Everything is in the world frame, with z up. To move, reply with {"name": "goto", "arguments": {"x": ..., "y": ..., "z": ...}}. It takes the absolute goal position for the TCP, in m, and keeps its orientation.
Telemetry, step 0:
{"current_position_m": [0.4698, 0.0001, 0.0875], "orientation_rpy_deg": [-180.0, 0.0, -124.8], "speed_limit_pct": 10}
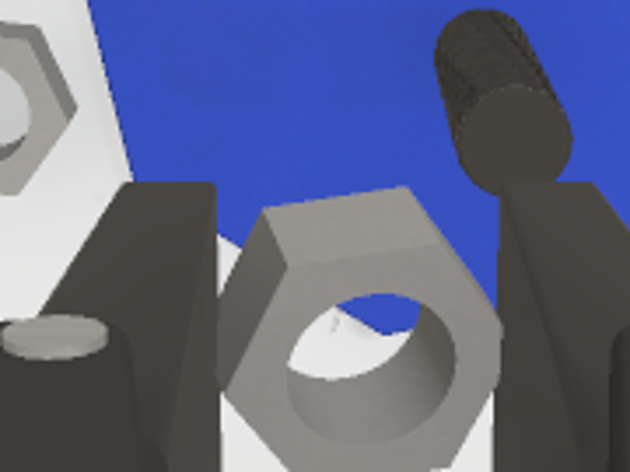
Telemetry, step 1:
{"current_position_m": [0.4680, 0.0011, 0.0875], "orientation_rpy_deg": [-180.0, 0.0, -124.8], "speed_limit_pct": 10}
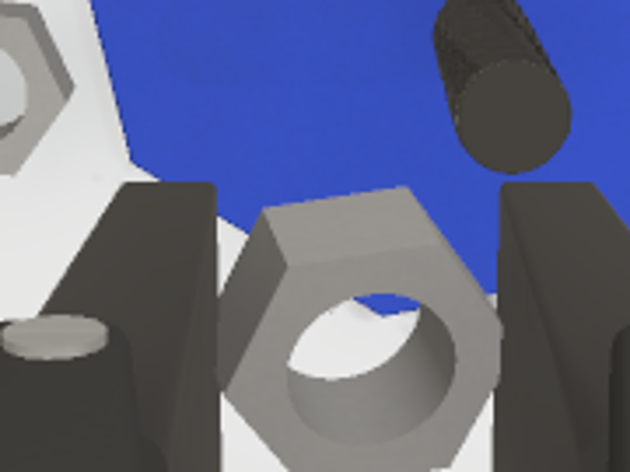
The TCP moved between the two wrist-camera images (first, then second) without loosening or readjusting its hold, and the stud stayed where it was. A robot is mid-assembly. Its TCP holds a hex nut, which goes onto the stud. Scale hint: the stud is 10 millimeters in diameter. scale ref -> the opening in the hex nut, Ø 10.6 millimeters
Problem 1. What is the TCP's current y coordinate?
0.0011 m
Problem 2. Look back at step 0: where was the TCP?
[0.4698, 0.0001, 0.0875]
